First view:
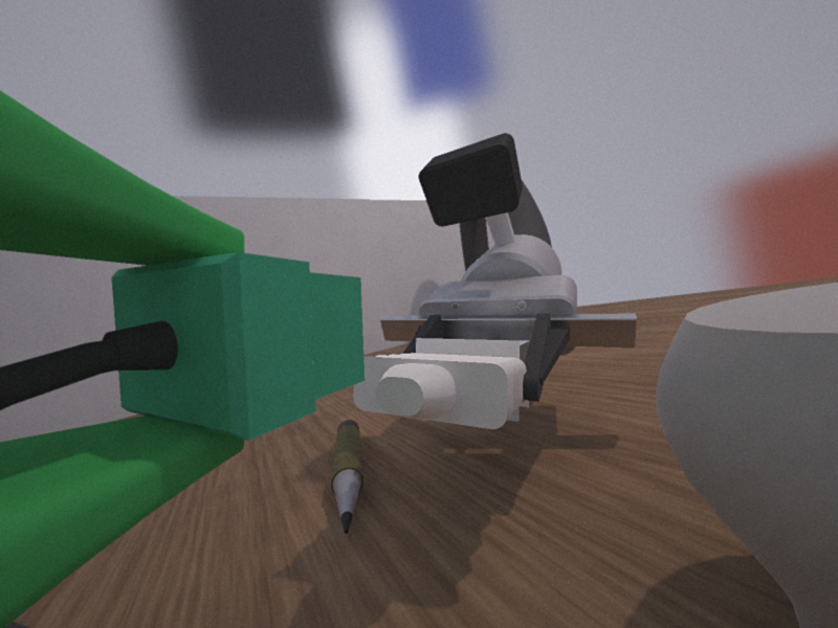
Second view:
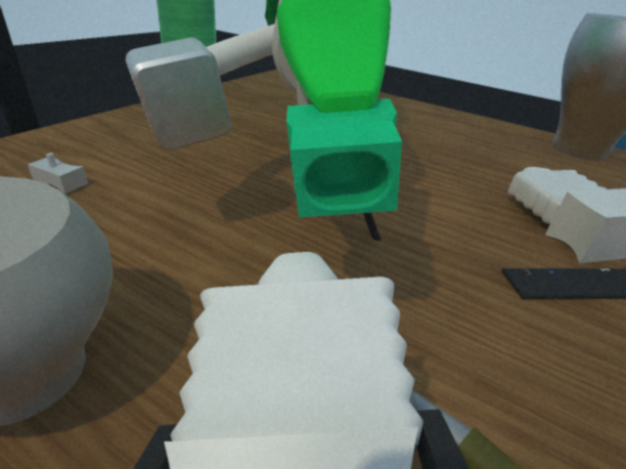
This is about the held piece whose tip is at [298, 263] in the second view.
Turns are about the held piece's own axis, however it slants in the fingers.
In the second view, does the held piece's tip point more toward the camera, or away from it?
Away
